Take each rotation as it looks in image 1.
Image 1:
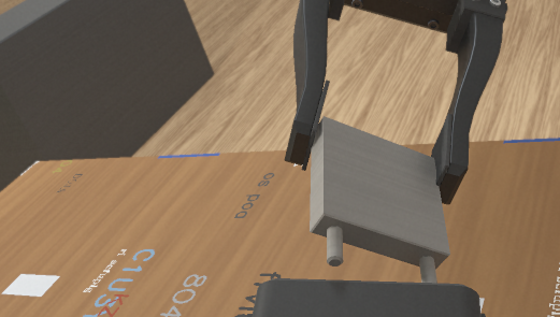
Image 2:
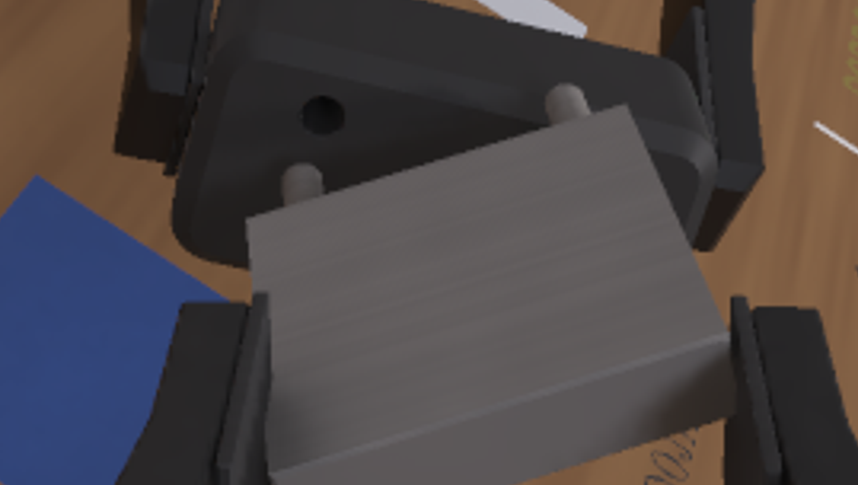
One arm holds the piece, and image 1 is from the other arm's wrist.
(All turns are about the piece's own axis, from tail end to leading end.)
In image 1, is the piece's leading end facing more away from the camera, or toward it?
Toward
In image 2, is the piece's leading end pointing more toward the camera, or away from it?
Away
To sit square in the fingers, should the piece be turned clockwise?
No
